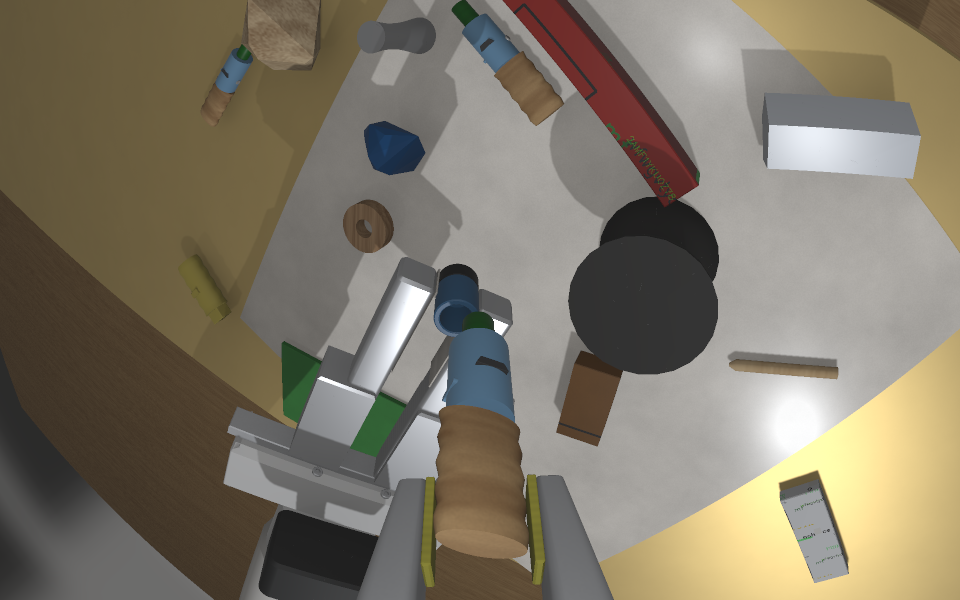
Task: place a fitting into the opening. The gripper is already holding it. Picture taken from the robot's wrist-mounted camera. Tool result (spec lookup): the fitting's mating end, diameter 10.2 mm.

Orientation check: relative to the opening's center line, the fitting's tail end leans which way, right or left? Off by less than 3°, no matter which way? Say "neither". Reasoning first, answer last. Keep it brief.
Leading end at [478, 324]
50 mm back along its center line: [480, 438]
If it were straight, that would be at [481, 440]
The difference has a component of 1.1 px left
At about 4.07 px/mm, that's 1.1 / 4.07 = 0.3 mm
Its tail end leans asin(0.3 / 50) = 0° that way
Answer: neither
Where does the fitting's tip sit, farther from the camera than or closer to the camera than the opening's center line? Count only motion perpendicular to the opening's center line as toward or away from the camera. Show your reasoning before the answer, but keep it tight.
Leading end at [478, 324], opening at [456, 319]
Gap along the axis ≈ 0.9 mm
Pushed straight in, it lands at [478, 322]
Its miss has a component of 2.9 px farther from the camera
Scale that way ≈ 2.57 px/mm
Offset = 2.9 / 2.57 = 1.1 mm
Answer: Farther
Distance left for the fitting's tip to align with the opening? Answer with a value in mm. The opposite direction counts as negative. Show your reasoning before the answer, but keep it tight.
Leading end at [478, 324], opening at [456, 319]
Gap along the axis ≈ 0.9 mm
Pushed straight in, it lands at [478, 322]
Its miss has a component of 21.7 px right
Scale that way ≈ 3.14 px/mm
Offset = 21.7 / 3.14 = 6.9 mm
Answer: +6.9
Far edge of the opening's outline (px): [456, 332]
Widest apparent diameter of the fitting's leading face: 30 px
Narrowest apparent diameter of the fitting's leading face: 25 px
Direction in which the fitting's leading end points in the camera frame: [-0.01, -0.53, 0.85]
